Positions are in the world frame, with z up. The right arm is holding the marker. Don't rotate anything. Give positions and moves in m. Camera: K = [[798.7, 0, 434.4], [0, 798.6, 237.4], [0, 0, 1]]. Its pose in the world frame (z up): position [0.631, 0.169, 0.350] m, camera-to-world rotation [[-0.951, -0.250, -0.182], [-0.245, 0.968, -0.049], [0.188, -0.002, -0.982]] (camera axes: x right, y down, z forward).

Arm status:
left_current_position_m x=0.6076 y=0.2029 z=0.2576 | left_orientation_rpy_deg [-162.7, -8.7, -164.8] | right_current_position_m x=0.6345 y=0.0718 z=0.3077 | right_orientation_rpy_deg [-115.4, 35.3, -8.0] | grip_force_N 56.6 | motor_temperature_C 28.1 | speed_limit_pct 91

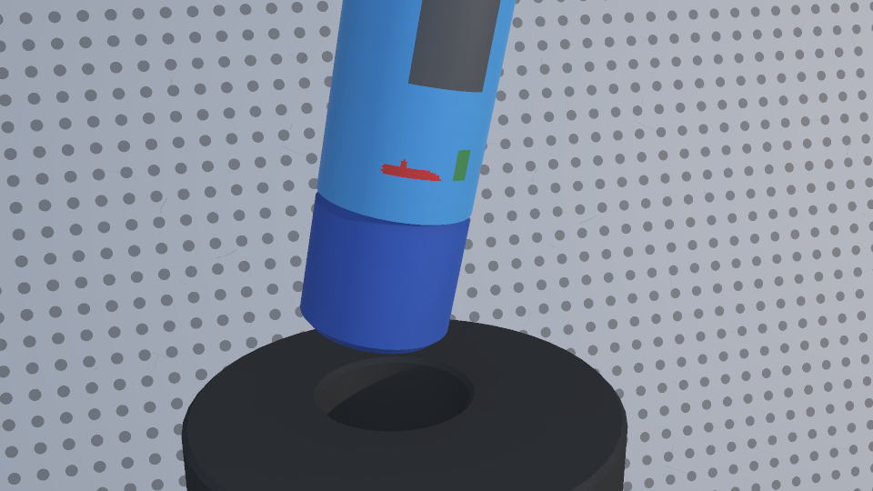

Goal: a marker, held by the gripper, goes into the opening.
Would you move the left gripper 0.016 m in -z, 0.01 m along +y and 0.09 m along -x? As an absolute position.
x=0.5176 y=0.2129 z=0.2416
